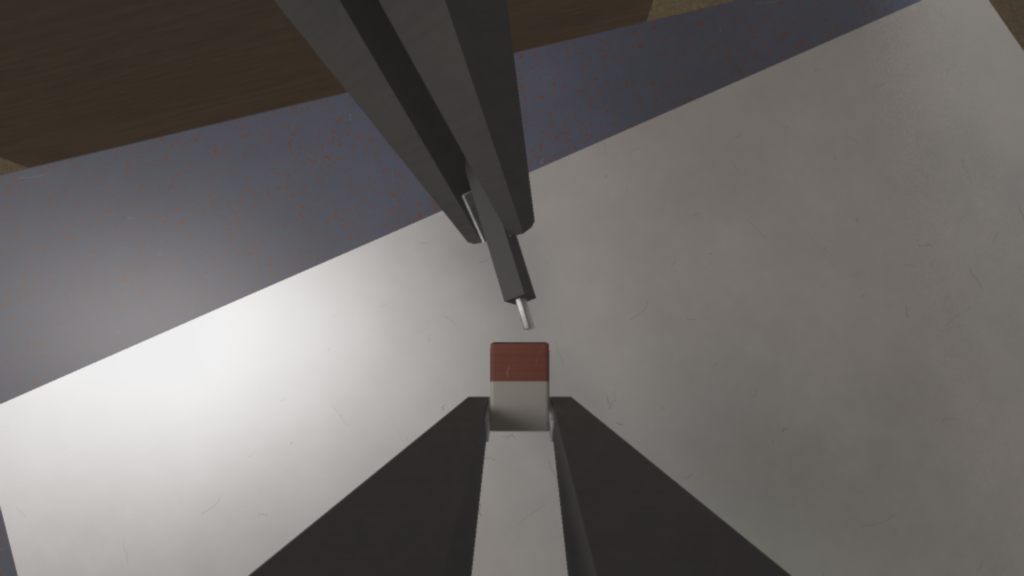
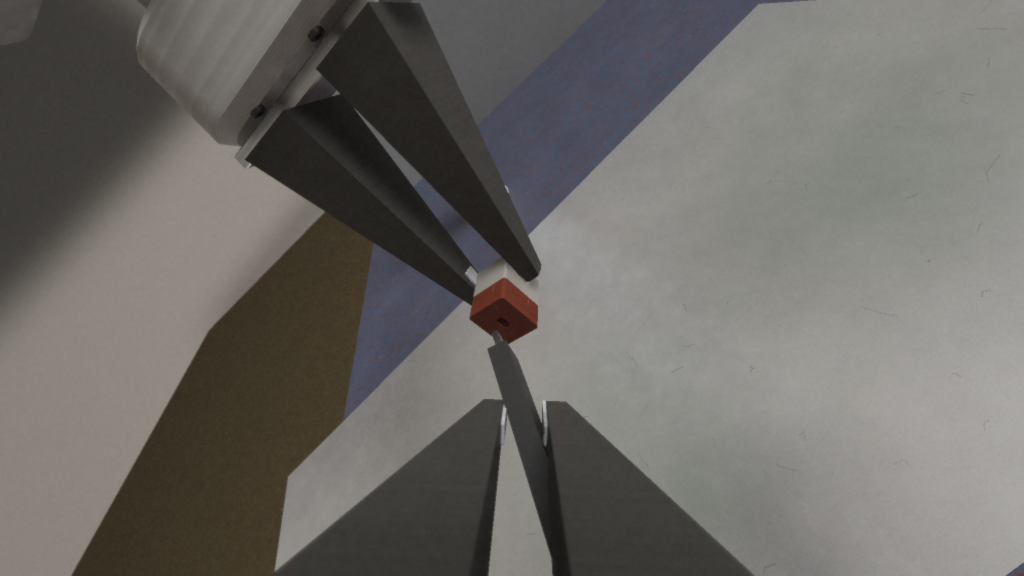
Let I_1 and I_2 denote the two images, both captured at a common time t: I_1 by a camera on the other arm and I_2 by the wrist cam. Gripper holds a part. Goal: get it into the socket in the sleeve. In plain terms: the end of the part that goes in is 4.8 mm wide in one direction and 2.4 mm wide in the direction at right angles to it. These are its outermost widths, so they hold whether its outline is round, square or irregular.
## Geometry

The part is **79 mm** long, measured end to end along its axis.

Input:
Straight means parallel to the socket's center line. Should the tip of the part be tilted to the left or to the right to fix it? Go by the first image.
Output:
The tip should be tilted to the left.

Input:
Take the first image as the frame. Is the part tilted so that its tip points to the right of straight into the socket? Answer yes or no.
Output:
yes

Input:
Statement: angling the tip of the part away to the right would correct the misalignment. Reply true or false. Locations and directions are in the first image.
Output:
false

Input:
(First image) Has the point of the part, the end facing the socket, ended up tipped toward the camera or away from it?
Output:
Toward the camera

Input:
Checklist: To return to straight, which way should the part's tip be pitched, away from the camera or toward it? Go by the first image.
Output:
The tip should be pitched 9° away from the camera.

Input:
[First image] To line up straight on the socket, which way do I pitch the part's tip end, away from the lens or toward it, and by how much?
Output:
Away from the lens, 9°

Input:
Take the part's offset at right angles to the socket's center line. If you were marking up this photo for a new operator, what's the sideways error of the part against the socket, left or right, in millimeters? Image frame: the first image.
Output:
Right, 3.0 mm

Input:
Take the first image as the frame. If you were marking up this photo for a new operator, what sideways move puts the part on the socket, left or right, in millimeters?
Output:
Left, 3.0 mm
